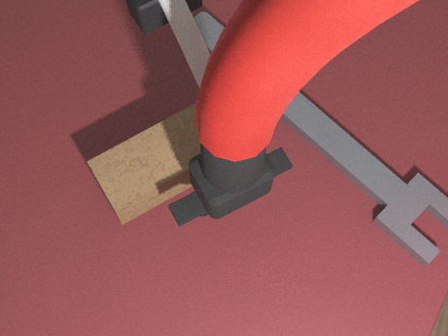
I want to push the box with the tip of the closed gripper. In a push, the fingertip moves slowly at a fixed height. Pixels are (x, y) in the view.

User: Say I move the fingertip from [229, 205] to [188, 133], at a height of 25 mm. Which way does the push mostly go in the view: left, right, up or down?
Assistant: up

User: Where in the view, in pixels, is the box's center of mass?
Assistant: [157, 165]

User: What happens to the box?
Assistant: It slides, and turns counterclockwise by about 35° (seen from above).
